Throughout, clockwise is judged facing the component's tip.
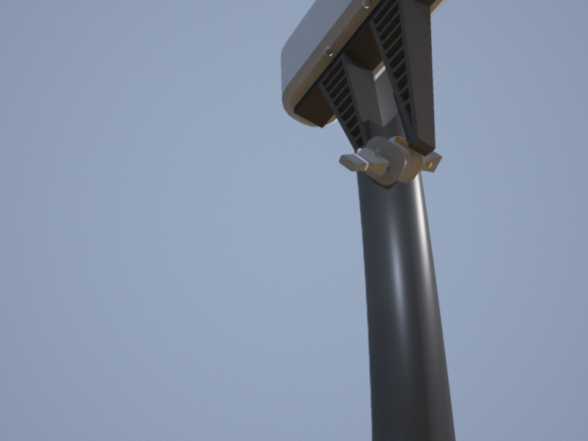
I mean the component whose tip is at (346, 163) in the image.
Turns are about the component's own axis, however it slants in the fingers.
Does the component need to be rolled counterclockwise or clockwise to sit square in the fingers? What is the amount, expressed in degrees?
21° clockwise
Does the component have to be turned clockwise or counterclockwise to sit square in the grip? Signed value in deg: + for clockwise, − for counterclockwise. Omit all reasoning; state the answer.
21
